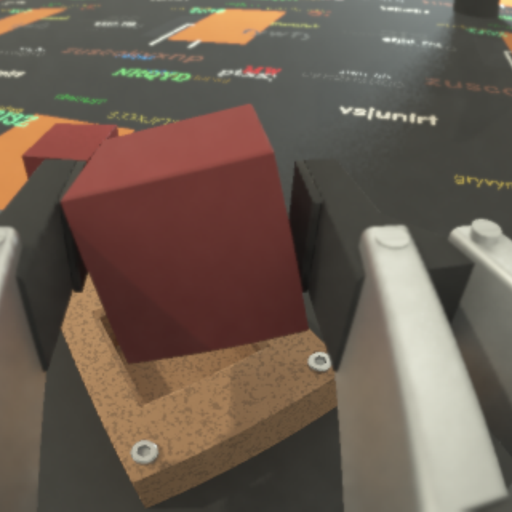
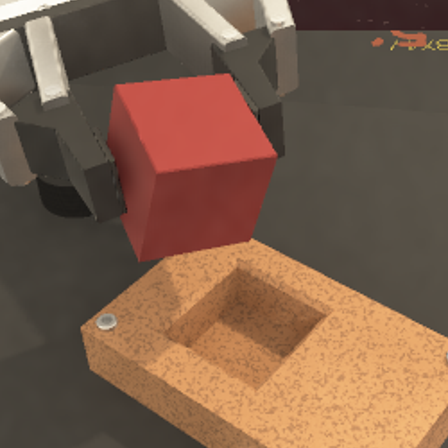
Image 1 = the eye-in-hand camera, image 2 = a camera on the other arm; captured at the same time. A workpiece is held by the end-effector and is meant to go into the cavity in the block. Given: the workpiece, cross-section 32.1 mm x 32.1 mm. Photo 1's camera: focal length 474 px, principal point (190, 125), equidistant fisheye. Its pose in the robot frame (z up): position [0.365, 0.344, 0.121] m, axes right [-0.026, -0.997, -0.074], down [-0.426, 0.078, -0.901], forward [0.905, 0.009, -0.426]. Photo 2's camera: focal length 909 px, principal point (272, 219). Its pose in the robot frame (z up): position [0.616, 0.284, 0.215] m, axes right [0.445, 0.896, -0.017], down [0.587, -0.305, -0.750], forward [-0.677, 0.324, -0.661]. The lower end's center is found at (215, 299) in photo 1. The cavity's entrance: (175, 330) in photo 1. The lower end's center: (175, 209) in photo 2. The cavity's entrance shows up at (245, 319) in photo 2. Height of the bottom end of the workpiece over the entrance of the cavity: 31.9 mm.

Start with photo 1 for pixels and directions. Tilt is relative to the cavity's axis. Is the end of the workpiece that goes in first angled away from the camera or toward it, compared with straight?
toward

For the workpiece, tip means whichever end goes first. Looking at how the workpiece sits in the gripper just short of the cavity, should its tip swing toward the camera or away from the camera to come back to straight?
Its tip should swing 12° away from the camera.

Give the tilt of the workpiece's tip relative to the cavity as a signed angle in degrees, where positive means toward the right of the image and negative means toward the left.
+10°

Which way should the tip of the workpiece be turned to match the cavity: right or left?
Left

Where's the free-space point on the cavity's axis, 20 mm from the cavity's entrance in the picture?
(168, 279)

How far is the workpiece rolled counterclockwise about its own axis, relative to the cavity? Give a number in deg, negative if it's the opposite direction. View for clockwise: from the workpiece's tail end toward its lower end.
-28

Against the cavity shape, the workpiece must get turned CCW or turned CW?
CCW

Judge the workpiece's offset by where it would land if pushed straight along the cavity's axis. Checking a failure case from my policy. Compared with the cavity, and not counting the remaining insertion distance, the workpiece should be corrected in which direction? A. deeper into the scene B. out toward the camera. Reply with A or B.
A

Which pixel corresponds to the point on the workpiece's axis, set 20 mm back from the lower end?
(190, 212)

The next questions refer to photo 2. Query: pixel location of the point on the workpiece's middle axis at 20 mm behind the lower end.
(187, 157)

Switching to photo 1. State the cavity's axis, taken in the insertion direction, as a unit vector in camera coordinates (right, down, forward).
[0.07, 0.90, 0.43]

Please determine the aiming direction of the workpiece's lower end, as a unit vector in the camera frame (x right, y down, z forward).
[0.25, 0.94, 0.23]

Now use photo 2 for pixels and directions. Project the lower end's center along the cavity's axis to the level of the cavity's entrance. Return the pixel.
(184, 289)

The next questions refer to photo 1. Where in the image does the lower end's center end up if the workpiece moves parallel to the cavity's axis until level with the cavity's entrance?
(220, 385)

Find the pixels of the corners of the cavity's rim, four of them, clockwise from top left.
(98, 313), (200, 273), (262, 345), (144, 400)
